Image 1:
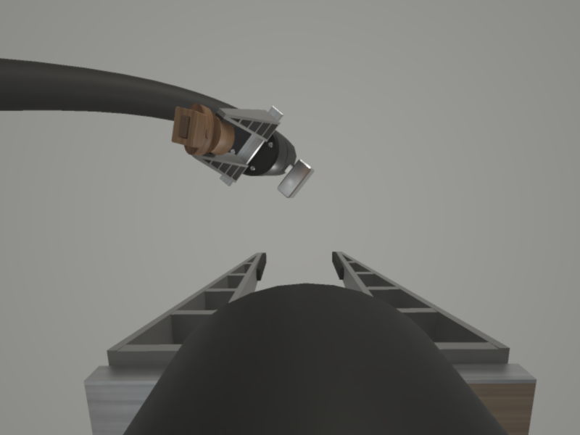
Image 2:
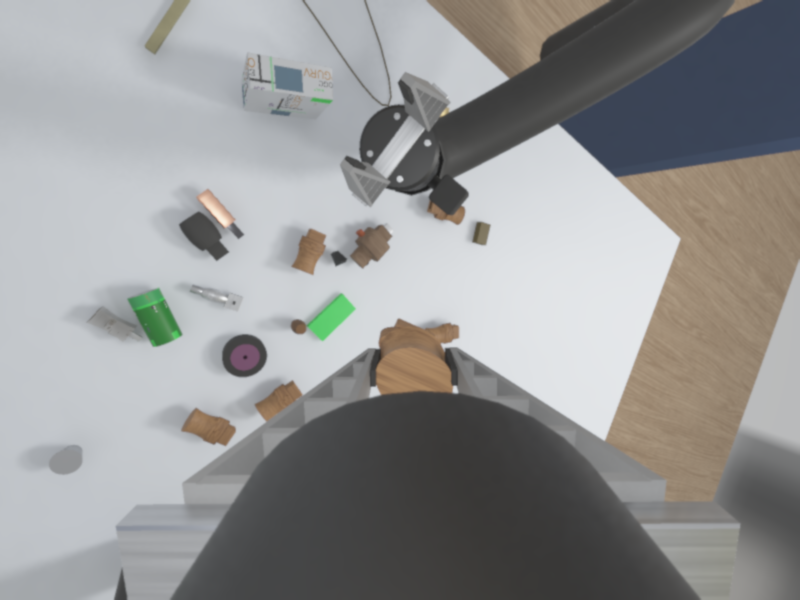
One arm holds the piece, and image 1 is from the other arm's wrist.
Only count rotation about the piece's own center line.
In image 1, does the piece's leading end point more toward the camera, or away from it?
toward

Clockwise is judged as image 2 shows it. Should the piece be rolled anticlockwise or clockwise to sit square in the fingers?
anticlockwise
